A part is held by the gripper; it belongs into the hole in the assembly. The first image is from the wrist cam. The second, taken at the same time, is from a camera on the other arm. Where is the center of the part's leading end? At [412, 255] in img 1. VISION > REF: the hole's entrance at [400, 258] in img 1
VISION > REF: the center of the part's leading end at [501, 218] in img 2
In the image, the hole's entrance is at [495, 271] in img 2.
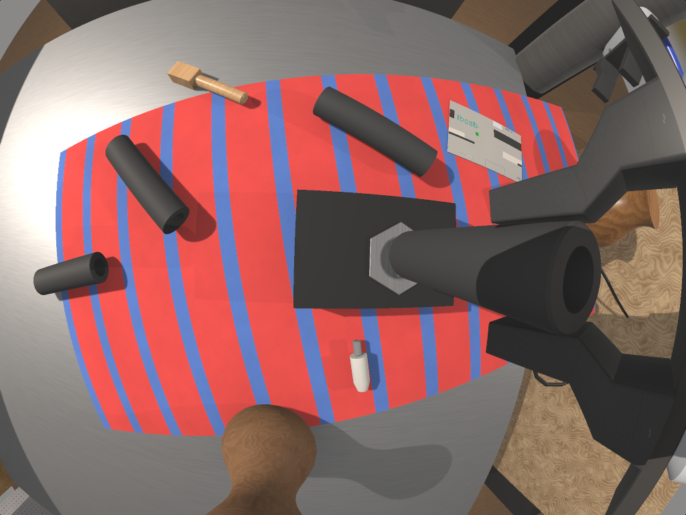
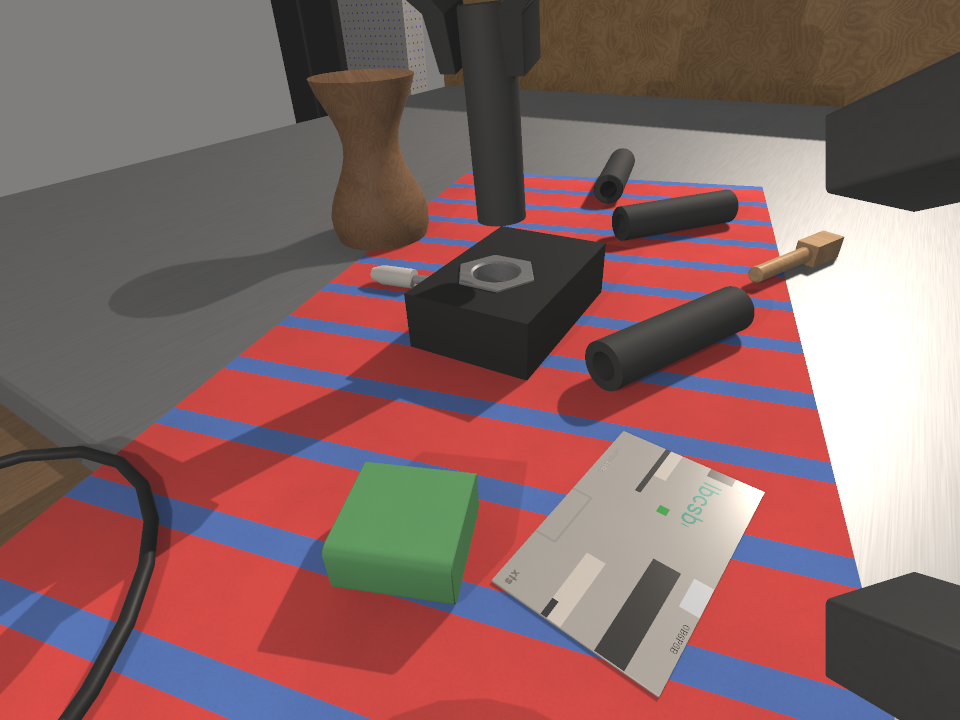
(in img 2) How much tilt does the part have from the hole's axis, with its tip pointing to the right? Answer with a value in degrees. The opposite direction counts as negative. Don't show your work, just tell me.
3.3
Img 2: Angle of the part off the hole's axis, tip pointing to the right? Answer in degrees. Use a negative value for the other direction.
3.3
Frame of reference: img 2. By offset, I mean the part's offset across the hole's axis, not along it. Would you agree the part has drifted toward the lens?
No
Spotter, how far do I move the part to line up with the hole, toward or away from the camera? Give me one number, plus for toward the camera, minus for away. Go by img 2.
+3.2 mm
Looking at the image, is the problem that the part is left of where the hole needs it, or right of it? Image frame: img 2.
It's right of it.
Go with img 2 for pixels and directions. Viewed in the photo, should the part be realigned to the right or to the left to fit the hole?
Left
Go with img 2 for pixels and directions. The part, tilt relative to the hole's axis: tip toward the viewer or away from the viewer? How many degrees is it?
toward, 1.4°
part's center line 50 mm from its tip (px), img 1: [474, 264]
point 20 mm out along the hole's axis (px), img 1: [414, 258]
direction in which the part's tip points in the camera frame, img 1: [-0.16, -0.06, 0.99]
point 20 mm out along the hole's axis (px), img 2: [495, 233]
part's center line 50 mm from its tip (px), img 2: [493, 106]
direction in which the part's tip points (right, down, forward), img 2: [0.10, 0.84, 0.53]
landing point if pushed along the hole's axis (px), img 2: [502, 268]
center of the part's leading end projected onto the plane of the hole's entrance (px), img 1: [393, 255]
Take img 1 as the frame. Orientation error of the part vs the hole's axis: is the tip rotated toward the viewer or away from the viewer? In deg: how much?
toward, 0.2°
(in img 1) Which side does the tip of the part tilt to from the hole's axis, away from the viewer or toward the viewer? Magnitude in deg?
toward, 0.2°
